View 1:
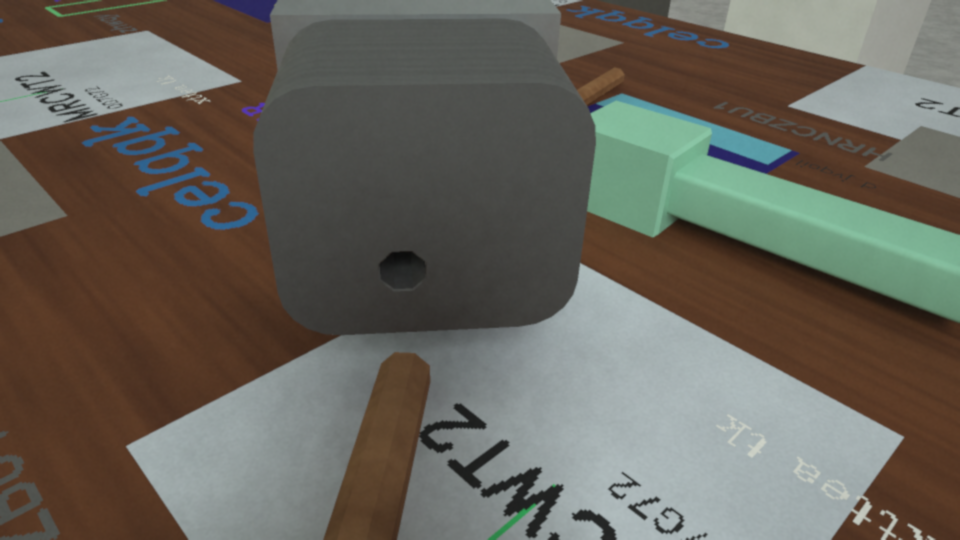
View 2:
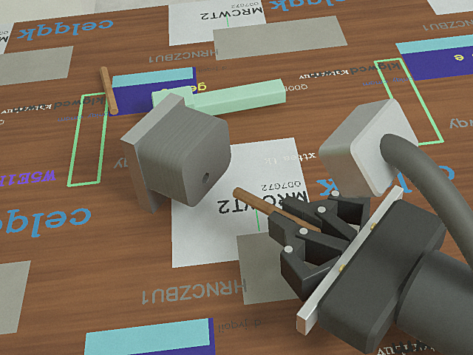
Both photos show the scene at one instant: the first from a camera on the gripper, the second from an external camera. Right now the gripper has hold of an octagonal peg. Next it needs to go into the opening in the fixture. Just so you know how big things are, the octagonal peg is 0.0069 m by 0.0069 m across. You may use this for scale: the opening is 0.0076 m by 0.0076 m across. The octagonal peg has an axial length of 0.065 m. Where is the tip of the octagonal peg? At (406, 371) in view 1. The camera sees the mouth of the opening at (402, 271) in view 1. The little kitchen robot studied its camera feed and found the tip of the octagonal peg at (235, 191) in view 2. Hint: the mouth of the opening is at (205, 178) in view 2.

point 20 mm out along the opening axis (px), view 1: (405, 349)
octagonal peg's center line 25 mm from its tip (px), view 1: (369, 507)
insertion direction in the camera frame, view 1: [-0.10, -0.57, 0.82]
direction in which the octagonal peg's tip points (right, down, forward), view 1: [0.08, -0.47, 0.88]
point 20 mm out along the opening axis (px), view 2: (231, 189)
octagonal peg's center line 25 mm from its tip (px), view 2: (265, 207)
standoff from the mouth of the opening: 23.4 mm
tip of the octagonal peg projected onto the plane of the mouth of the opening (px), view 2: (206, 179)
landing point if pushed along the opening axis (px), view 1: (403, 276)
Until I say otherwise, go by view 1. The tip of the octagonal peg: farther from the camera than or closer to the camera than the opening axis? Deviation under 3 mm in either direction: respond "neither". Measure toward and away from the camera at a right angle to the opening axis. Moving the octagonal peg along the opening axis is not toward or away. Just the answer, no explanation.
neither
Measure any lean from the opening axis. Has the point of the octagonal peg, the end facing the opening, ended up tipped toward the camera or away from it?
Away from it
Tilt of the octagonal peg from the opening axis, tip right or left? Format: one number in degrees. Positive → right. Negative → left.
10
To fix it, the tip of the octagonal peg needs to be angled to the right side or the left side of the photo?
It needs to be angled to the left side.
